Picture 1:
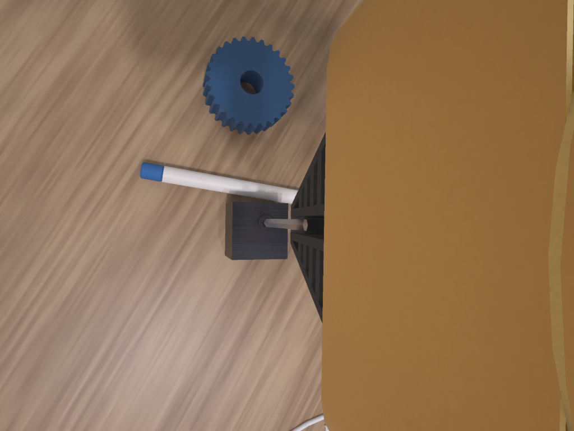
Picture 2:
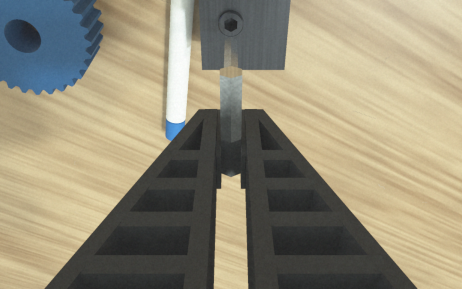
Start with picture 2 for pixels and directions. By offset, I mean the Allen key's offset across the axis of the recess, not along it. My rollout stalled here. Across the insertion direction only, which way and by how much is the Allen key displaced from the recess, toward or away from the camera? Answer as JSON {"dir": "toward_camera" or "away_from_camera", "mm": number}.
{"dir": "away_from_camera", "mm": 2.3}
